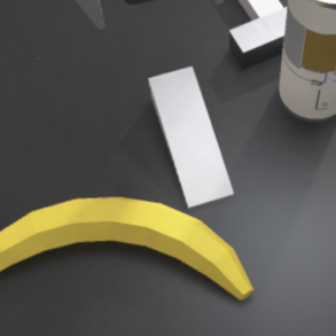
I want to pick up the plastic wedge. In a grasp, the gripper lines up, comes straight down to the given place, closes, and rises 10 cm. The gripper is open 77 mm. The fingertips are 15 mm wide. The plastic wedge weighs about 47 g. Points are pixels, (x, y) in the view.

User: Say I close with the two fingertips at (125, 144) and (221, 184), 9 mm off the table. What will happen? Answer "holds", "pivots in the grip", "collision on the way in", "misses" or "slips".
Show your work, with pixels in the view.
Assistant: Way in: clear.
The fingers overlap it by 5 mm from their tips.
They meet a corner or a slope.
That's too steep for friction to hold.
Answer: slips
